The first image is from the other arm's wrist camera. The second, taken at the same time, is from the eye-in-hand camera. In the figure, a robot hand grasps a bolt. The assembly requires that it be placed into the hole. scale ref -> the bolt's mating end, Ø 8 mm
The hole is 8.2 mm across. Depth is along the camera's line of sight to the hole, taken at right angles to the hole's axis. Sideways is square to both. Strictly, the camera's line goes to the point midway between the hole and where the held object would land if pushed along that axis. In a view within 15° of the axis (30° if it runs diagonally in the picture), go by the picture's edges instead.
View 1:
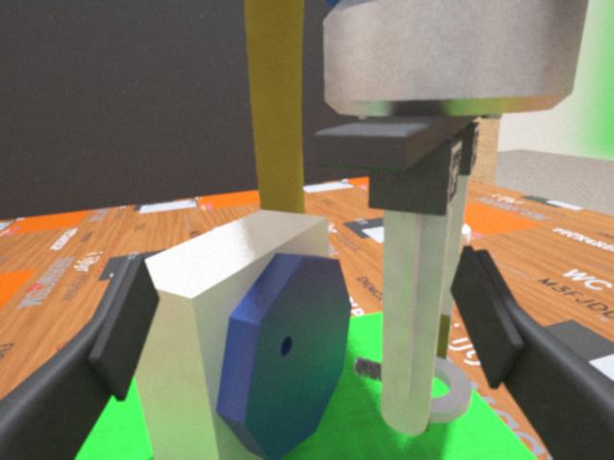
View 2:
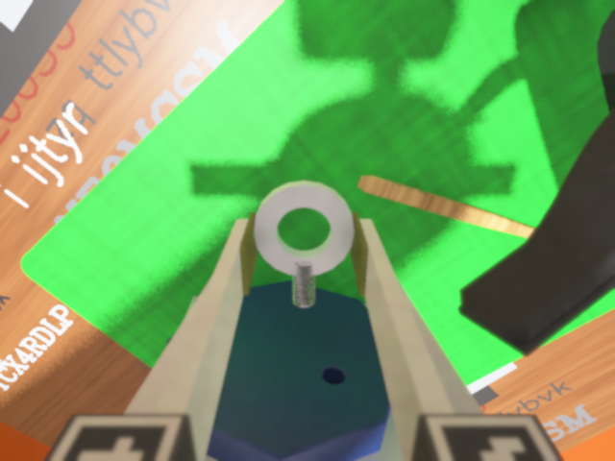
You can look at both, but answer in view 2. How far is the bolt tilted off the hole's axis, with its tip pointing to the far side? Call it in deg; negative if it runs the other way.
-1

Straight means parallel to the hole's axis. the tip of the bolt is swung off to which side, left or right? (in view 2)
right

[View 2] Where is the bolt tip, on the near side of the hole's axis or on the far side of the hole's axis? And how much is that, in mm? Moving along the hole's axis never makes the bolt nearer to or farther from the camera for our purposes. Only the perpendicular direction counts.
far side, 8 mm

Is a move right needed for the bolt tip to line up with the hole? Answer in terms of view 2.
yes

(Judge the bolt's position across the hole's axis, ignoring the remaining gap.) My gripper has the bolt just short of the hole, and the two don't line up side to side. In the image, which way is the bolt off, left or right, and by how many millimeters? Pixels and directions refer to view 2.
Left, 13 mm
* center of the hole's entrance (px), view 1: (286, 346)
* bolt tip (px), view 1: (356, 365)
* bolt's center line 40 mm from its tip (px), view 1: (459, 394)
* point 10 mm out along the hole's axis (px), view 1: (307, 353)
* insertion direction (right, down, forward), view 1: [-0.86, -0.11, 0.50]
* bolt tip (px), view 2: (303, 301)
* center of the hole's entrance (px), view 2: (333, 375)
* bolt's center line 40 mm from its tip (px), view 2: (303, 195)
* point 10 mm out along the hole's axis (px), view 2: (336, 354)
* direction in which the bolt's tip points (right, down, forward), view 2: [0.00, 0.91, 0.42]
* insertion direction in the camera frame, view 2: [-0.05, 0.89, 0.44]
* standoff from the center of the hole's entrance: 26 mm
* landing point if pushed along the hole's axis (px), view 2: (300, 356)
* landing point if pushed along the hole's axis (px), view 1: (303, 348)
